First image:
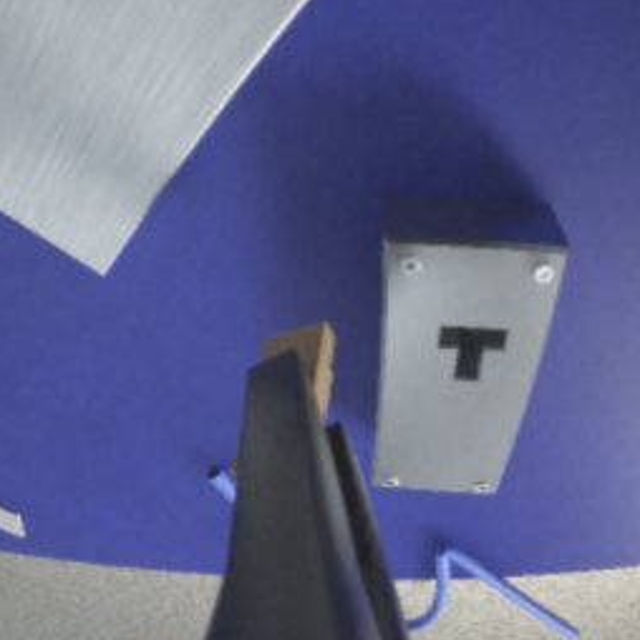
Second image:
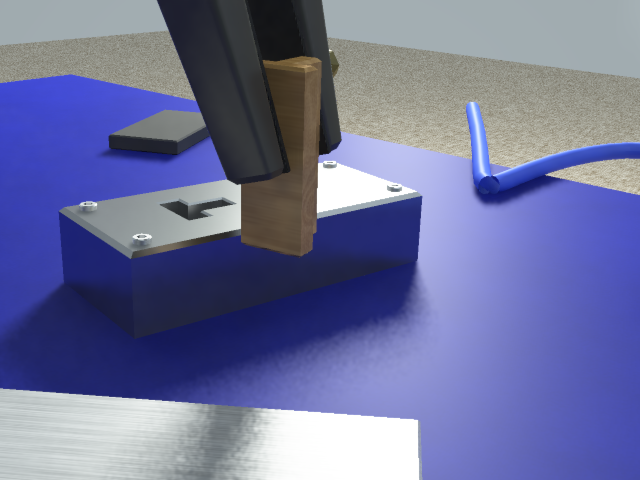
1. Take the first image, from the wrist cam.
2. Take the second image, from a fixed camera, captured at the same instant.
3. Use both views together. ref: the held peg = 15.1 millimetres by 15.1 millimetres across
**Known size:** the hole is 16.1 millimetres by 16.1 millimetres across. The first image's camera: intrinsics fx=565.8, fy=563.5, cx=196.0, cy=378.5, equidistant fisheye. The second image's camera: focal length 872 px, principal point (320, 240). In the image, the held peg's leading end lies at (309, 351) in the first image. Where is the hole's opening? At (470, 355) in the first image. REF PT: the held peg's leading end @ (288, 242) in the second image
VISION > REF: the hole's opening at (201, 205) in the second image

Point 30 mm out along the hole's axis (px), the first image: (479, 459)
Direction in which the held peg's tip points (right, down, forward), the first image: [0.26, -0.71, 0.65]
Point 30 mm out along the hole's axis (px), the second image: (199, 87)
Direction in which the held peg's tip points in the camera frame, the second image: [-0.03, 0.94, 0.34]
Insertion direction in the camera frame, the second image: [-0.03, 0.94, 0.34]
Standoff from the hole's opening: 1.9 mm
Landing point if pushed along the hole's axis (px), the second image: (288, 250)
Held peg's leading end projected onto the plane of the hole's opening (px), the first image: (310, 345)
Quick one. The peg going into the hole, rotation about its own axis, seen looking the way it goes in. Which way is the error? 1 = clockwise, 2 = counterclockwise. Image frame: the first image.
2
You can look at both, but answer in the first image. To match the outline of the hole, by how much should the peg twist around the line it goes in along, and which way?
Clockwise, 22°.
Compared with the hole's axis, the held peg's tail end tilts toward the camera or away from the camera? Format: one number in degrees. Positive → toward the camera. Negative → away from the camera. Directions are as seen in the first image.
0
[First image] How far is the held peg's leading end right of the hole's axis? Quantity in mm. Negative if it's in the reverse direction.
-38.2
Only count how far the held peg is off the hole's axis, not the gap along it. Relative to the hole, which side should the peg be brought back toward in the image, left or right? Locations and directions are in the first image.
Right
